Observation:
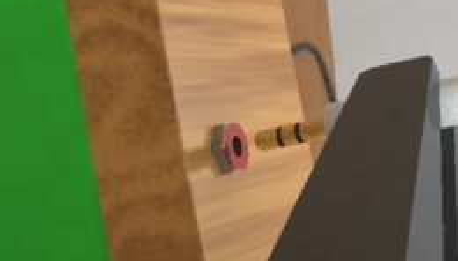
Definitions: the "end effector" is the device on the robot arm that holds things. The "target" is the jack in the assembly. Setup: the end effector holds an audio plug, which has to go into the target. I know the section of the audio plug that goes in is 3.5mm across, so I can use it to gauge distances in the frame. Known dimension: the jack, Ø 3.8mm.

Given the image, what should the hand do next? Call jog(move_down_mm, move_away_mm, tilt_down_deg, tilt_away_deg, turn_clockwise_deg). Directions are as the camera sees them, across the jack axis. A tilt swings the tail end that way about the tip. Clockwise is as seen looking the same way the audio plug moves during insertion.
jog(0.1, -0.1, 0, 0, 0)
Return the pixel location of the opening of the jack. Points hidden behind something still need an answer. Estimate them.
(237, 146)
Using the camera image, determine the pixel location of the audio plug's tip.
(258, 141)
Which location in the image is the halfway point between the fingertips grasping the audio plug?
(410, 89)
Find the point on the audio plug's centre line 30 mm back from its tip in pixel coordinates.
(422, 107)
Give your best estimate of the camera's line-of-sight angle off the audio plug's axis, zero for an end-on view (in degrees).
64°
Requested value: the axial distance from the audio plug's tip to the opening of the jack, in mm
4 mm
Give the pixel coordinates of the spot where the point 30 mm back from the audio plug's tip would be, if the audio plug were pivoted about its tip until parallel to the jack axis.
(422, 107)
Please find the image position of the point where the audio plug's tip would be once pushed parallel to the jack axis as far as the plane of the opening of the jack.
(237, 145)
